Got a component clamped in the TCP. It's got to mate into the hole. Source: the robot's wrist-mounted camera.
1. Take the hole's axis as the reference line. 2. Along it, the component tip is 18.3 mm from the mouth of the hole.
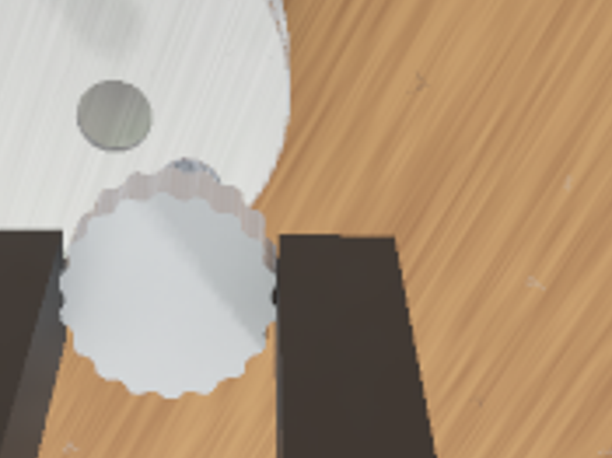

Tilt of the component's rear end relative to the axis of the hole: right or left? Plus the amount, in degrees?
1 deg left

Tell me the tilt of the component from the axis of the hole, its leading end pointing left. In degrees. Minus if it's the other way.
-1

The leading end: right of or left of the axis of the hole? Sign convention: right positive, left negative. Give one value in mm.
9.7

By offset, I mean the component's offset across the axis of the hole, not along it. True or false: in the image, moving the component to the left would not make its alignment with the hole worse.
True

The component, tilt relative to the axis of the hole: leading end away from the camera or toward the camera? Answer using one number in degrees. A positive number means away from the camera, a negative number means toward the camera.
4

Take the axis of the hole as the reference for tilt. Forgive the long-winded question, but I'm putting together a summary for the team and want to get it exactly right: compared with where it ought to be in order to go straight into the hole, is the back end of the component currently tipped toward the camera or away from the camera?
Toward

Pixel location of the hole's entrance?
(114, 116)

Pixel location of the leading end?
(187, 191)

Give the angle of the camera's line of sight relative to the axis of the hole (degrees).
20

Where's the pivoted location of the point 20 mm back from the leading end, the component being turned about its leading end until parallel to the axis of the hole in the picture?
(176, 270)

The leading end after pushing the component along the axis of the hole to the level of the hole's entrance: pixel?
(195, 134)
